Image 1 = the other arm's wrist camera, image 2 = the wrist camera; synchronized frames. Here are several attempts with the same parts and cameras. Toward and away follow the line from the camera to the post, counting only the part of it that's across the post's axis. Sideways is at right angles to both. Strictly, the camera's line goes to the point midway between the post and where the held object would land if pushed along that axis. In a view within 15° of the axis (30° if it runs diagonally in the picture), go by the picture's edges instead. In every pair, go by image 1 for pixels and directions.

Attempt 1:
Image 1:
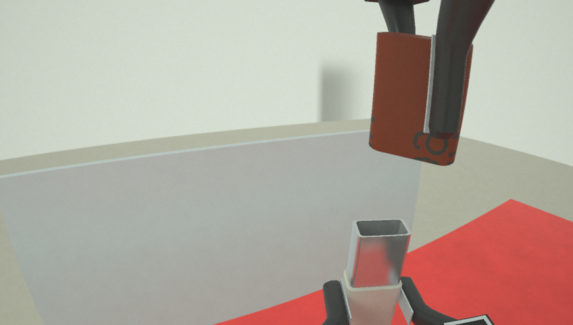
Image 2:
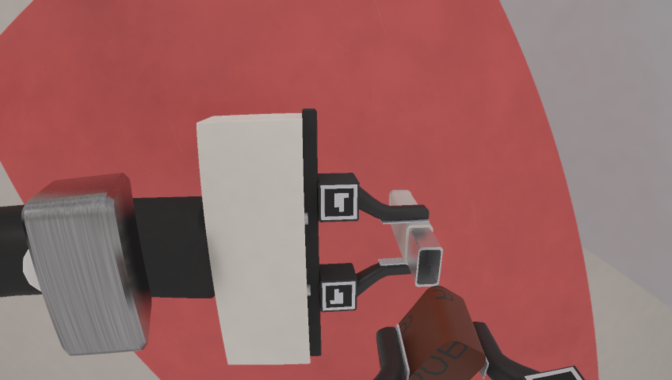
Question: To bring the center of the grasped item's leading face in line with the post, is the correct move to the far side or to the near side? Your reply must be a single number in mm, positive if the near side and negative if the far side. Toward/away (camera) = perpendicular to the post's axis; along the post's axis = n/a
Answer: -3.3

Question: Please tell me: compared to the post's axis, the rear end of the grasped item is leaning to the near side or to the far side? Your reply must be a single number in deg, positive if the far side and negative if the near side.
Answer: -5

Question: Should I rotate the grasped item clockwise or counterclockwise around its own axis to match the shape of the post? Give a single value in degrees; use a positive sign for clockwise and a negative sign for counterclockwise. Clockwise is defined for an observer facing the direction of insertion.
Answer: -31

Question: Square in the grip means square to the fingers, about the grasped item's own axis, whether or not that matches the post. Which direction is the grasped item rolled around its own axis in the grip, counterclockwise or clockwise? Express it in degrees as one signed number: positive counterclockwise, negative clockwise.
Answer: -31
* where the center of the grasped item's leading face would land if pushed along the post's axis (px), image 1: (398, 235)
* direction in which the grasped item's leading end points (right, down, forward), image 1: [0.00, 0.90, 0.44]

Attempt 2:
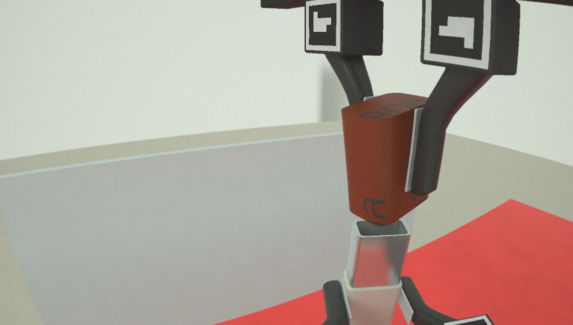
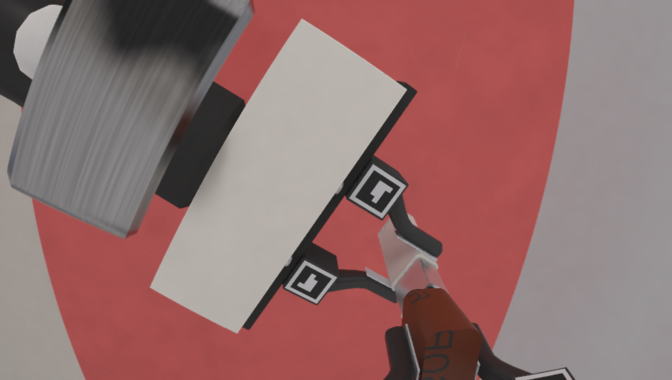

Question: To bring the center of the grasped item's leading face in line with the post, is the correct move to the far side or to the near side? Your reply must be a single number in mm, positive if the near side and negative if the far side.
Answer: -2.5

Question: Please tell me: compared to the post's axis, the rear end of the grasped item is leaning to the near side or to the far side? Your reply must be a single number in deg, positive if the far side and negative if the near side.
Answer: -6

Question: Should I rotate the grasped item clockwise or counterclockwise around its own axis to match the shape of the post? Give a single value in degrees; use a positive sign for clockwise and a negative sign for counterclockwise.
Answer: 33

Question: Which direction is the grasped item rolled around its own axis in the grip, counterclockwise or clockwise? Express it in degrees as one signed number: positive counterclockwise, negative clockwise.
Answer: 0
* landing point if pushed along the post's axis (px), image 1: (385, 232)
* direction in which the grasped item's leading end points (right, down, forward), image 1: [0.15, 0.90, 0.40]

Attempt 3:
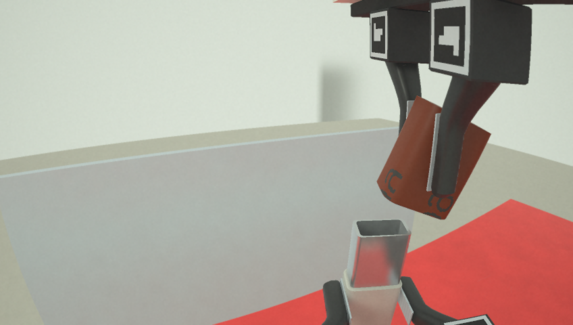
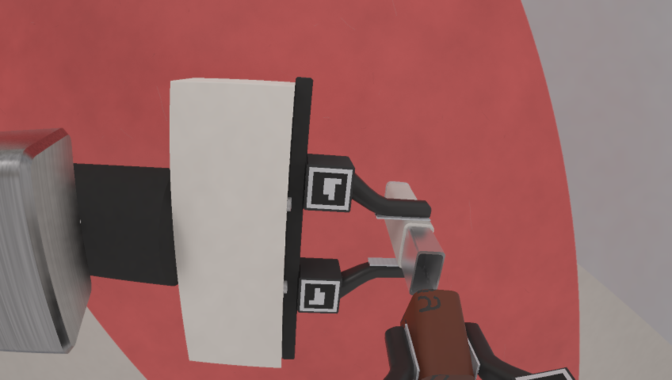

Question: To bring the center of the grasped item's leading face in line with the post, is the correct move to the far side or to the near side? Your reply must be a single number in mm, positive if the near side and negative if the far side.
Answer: 3.7

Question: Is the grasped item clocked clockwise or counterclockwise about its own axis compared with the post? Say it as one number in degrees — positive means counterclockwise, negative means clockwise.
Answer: -2

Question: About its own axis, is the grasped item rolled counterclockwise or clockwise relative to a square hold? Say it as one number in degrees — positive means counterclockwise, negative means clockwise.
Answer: -7
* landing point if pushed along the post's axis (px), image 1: (406, 225)
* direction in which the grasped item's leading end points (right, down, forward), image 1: [-0.34, 0.87, 0.35]

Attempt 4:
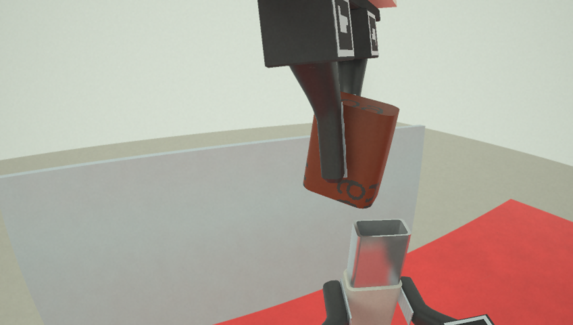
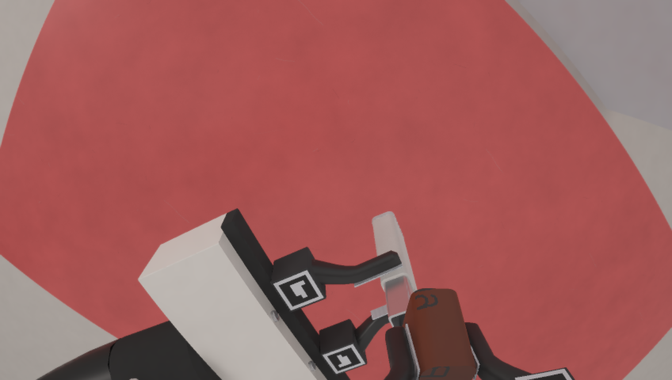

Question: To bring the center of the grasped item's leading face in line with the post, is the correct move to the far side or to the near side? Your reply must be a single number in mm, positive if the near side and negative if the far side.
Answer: 6.8

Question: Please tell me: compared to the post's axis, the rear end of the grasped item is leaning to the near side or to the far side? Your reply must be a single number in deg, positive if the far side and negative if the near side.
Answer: -2

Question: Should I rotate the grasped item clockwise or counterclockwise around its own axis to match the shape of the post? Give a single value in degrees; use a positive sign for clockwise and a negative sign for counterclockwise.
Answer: -28

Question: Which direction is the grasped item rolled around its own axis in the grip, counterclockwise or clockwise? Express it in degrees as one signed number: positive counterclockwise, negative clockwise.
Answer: -4
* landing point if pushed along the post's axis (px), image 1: (338, 212)
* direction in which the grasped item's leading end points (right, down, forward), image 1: [-0.12, 0.90, 0.43]
